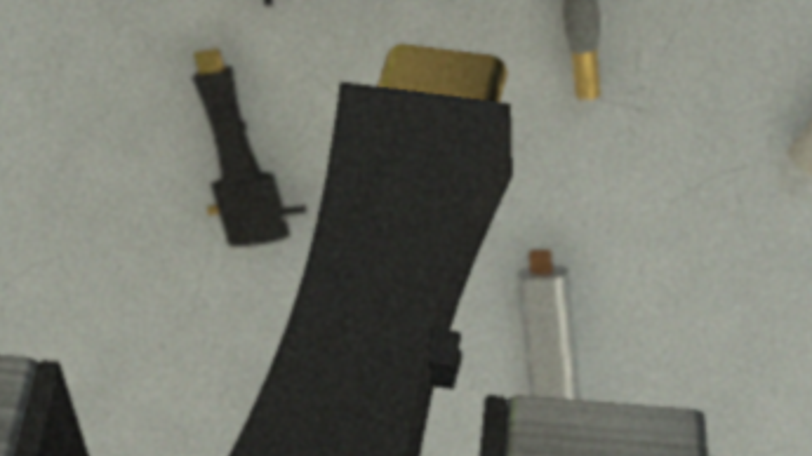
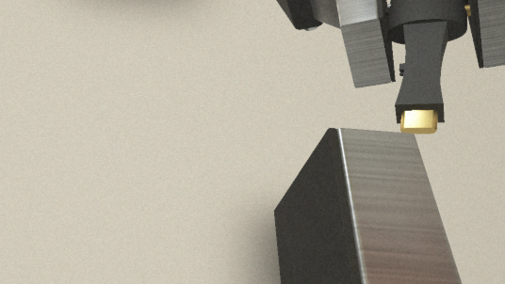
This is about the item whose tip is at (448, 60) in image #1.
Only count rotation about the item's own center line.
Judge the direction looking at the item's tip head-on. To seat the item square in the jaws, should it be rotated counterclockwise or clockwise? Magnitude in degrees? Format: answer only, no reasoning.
counterclockwise, 3 degrees

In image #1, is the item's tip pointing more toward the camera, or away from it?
away
